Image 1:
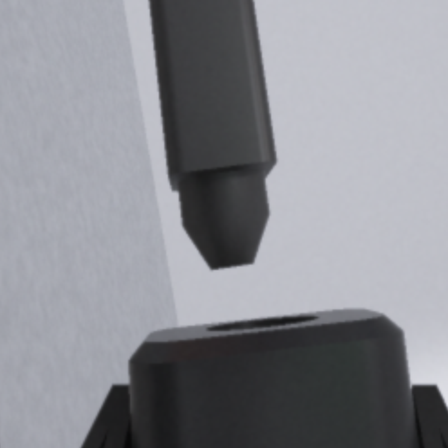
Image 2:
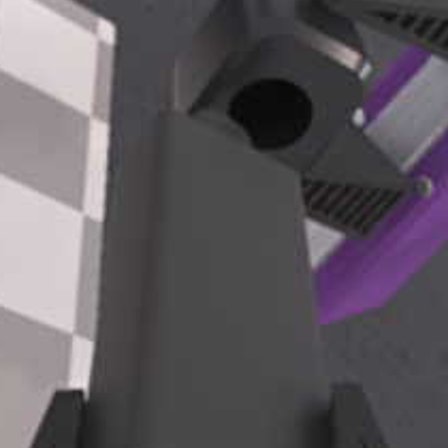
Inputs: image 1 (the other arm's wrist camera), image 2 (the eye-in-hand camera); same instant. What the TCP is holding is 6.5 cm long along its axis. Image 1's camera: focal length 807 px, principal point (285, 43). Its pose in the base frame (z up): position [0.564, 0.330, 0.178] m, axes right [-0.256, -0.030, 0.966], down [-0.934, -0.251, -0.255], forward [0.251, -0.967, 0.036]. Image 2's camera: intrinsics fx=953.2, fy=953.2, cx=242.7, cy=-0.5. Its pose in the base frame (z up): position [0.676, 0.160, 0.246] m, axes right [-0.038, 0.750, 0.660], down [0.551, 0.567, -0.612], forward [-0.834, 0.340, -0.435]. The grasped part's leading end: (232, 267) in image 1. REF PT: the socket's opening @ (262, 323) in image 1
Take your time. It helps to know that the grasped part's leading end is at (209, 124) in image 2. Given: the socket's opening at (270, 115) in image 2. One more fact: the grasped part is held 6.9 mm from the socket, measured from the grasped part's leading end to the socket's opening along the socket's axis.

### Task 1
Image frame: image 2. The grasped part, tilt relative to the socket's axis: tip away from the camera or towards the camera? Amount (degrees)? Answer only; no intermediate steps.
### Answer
Towards, 2 deg
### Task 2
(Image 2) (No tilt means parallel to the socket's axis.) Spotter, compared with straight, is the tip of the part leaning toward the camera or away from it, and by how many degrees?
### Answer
Toward the camera, 2°
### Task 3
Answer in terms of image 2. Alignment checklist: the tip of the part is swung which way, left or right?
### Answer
right
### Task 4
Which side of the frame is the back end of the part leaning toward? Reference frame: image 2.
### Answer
Left
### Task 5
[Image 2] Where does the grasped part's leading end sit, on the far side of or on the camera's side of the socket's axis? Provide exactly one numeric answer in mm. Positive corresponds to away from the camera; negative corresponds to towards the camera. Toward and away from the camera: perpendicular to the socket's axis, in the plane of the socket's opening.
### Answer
-4.2
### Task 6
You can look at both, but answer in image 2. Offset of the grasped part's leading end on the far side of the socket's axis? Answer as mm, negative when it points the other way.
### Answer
-4.2
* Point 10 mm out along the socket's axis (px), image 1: (255, 240)
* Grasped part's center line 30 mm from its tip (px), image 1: (205, 57)
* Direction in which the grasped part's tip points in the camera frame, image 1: [0.15, 0.95, -0.26]
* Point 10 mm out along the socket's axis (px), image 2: (276, 151)
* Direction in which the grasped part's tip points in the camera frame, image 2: [-0.03, -0.47, 0.88]
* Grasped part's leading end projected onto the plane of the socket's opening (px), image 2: (208, 100)
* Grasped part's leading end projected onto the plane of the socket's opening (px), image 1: (236, 320)
